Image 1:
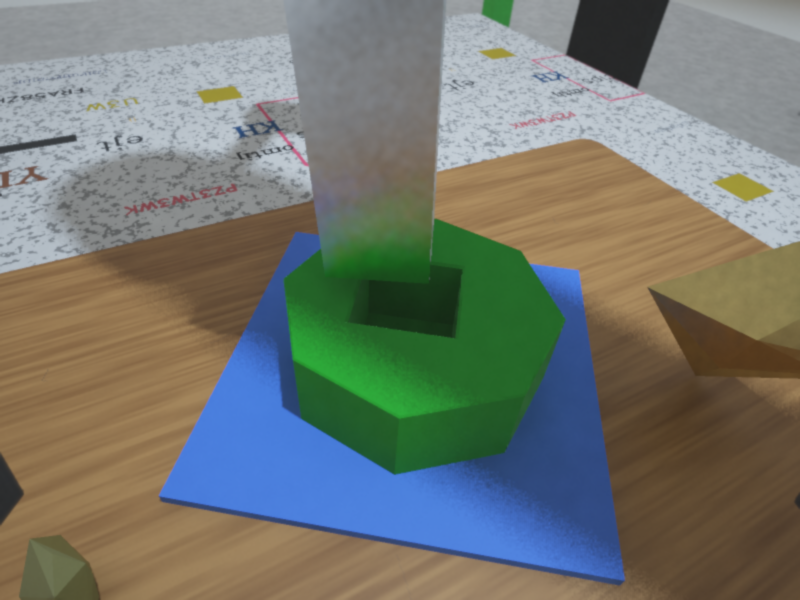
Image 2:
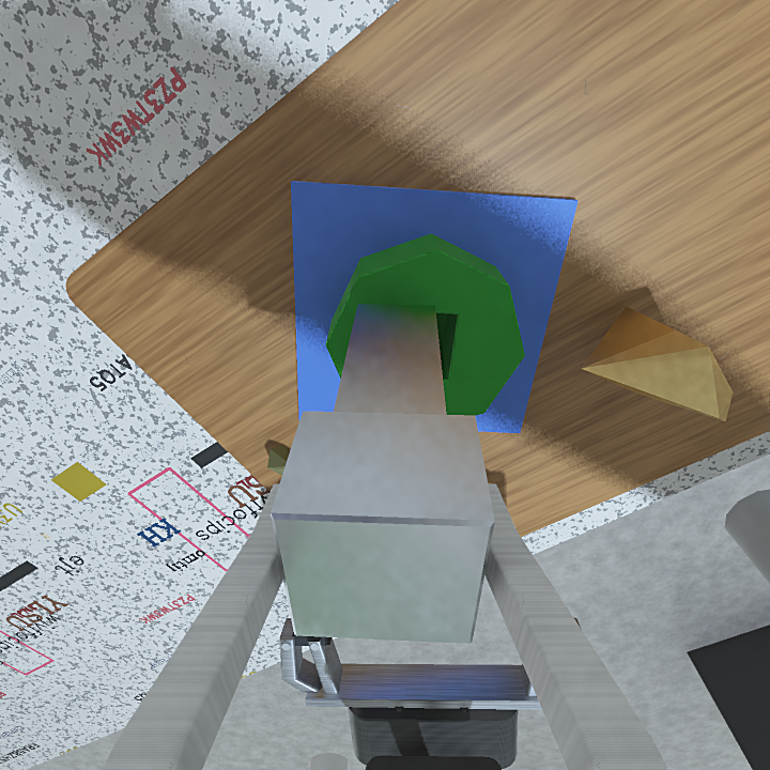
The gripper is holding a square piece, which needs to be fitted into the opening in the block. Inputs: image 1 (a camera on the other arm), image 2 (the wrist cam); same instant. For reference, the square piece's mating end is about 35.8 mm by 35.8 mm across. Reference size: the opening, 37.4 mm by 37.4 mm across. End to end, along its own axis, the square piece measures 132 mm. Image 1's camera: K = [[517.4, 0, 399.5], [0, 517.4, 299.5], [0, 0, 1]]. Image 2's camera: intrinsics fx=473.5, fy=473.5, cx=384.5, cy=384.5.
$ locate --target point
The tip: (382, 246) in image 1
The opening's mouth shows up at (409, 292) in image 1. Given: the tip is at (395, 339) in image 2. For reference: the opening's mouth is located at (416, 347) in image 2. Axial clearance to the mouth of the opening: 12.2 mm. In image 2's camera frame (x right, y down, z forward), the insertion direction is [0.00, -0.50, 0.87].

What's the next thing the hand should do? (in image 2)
Tilt the square piece's rear end 3° to the right and 3° toward the viewer, pivoting on its tip. Roll it 4° clockwise, as seen from its rear end. Shift the square piece 0.0100 m to the right and 0.0112 m away from the viewer. Then slide it straight in.
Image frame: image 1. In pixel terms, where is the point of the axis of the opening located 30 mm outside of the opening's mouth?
(414, 224)
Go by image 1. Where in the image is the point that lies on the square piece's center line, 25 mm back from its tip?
(380, 188)
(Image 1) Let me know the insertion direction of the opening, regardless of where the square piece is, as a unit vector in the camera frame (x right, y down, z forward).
[-0.05, 0.73, 0.69]
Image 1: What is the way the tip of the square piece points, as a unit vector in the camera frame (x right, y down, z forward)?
[0.00, 0.69, 0.73]
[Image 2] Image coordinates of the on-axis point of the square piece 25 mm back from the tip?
(394, 365)
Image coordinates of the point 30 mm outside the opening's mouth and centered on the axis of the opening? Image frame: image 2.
(420, 374)
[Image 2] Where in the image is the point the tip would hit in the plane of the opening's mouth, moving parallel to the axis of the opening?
(395, 329)
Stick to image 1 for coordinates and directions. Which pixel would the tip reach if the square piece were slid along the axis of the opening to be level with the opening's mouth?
(382, 271)
